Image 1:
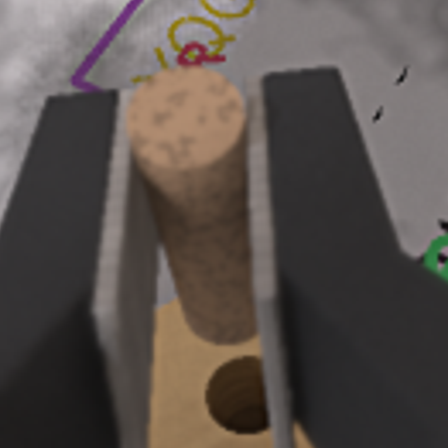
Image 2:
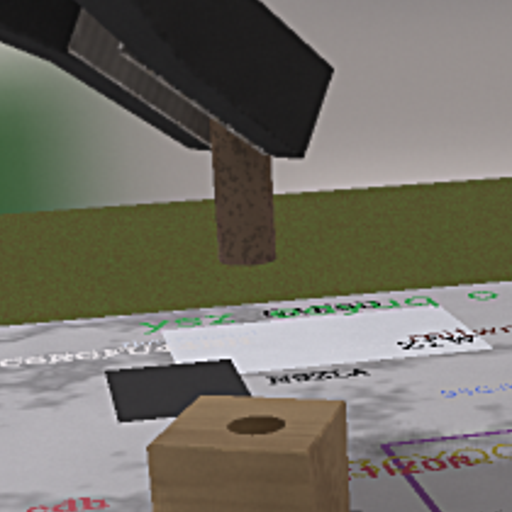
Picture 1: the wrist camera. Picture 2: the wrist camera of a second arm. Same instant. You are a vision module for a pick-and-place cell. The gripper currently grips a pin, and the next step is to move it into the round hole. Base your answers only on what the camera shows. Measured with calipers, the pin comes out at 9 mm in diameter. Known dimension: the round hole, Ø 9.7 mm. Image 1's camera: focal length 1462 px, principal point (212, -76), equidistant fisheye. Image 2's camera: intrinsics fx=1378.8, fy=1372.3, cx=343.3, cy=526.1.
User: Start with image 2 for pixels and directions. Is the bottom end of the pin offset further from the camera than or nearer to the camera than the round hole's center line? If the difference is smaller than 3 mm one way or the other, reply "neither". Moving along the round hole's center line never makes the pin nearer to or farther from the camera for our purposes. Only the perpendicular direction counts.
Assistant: neither
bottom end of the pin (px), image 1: (228, 303)
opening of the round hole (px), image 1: (247, 395)
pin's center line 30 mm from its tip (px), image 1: (194, 158)
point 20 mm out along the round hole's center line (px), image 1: (232, 332)
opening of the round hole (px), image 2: (256, 425)
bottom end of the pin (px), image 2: (247, 259)
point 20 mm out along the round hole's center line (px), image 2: (249, 307)
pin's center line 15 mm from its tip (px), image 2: (241, 162)
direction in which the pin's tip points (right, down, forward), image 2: [0.03, 0.92, 0.39]
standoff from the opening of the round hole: 27.7 mm
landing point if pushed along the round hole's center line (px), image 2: (257, 425)
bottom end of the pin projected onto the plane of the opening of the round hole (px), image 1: (250, 394)
